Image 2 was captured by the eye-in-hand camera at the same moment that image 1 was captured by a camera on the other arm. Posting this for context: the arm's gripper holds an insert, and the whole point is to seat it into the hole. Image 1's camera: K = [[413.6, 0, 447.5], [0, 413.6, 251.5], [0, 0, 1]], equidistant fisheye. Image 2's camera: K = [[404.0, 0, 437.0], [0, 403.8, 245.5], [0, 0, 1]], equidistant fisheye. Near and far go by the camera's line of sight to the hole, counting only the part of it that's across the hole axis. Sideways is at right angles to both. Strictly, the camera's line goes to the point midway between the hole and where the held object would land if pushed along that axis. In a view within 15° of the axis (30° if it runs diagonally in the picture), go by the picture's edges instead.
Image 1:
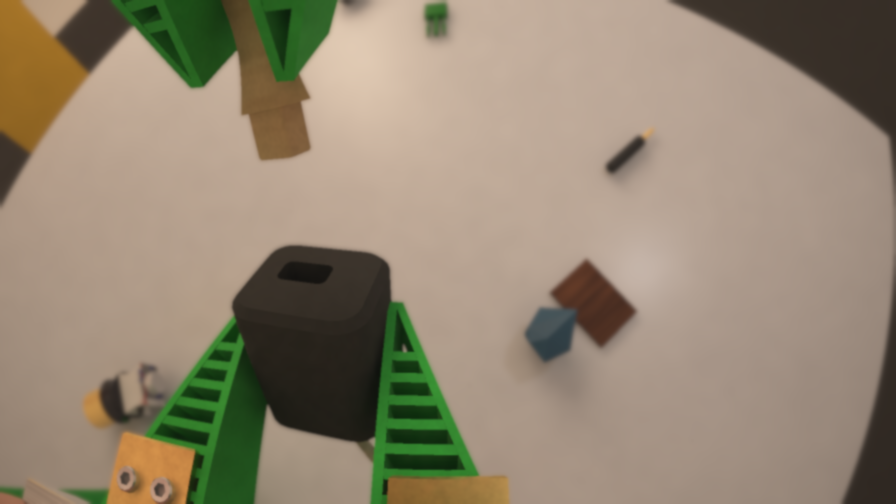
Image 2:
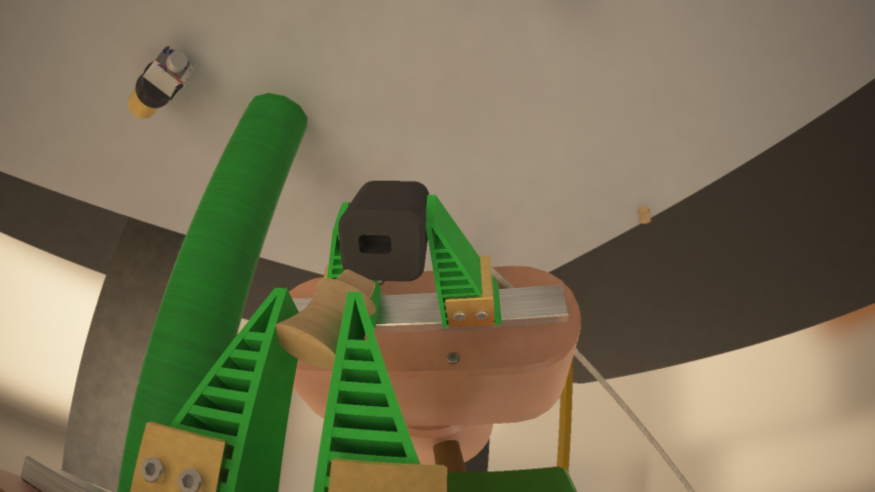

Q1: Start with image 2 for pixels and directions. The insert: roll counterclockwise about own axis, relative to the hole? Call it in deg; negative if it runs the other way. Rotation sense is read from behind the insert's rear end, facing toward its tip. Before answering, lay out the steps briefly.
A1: Across its tip, its midline runs from (344, 275) to (373, 289)
Matched to the hole, that would run from (343, 280) to (373, 284)
So it's rolled about 20° clockwise
Answer: -20
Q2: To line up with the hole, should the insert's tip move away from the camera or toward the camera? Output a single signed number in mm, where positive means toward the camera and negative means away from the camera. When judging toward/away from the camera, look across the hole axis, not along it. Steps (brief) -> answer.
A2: Image 2: tip at (358, 282), hole at (374, 244)
Image 1: tip at (285, 155), hole at (305, 272)
Let g be the gap along the axis, d the offset away from image 2's camera, and s the offset to the right in image 2
s ≈ -0.3 mm
In image 2 it looks 10.2 mm out along the axis: 0.45 g + 0.89 d = 10.2
In image 1 it looks 18.2 mm out along the axis: 0.84 g - 0.34 d - 0.43 s = 18.2
Solving: g = 21.7 mm, d = 0.5 mm
Answer: 0.5
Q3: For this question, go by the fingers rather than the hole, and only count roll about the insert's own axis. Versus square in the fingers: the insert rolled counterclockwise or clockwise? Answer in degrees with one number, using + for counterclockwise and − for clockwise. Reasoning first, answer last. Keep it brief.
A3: Across its tip, its midline runs from (344, 275) to (373, 289)
Square in the fingers, that would run from (343, 280) to (373, 284)
So it's rolled about 20° clockwise
Answer: -20
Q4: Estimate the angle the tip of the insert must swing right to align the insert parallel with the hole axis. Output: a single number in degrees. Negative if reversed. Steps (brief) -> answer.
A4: Tip at (358, 282)
20 mm back along its center line: (322, 325)
If it were straight, that would be at (339, 332)
The difference has a component of 18.9 px left
At about 4.91 px/mm, that's 18.9 / 4.91 = 3.8 mm
Its rear end leans asin(3.8 / 20) = 11° that way, so its tip points right
Answer: -11
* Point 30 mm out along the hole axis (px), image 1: (283, 102)
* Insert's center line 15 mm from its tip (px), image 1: (264, 60)
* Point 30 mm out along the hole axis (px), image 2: (353, 300)
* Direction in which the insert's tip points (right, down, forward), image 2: [0.21, -0.35, 0.91]
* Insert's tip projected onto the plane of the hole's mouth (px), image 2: (373, 245)
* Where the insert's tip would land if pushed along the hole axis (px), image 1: (302, 272)
